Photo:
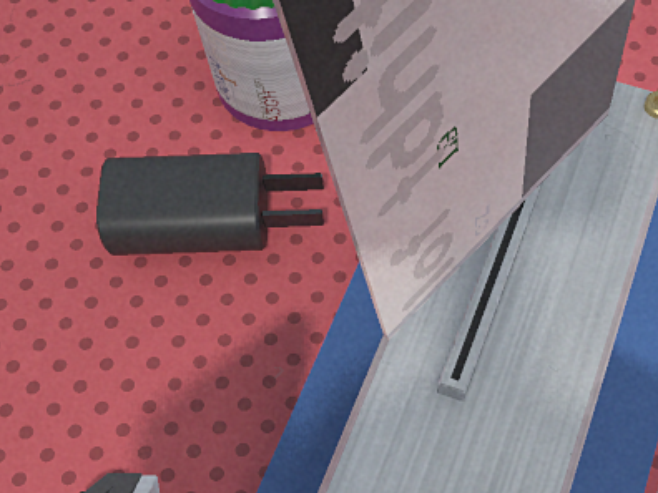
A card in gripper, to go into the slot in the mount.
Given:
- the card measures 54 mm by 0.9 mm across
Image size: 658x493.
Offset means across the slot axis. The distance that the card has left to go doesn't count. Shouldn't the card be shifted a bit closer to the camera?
No

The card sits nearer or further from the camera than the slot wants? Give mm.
Nearer, 7 mm.

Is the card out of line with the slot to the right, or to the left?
left

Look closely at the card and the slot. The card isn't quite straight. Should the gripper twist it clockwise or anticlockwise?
anticlockwise

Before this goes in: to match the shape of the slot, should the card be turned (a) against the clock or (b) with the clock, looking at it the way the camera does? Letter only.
a

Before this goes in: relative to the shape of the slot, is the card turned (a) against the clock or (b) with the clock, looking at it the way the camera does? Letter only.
b

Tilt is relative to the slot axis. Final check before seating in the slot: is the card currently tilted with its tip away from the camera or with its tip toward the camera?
It is tilted with its tip 5° away from the camera.

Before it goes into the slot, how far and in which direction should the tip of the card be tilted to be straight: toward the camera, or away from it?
5° toward the camera

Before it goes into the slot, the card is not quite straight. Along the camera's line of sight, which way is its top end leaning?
Toward the camera

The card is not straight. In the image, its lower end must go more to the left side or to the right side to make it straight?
left
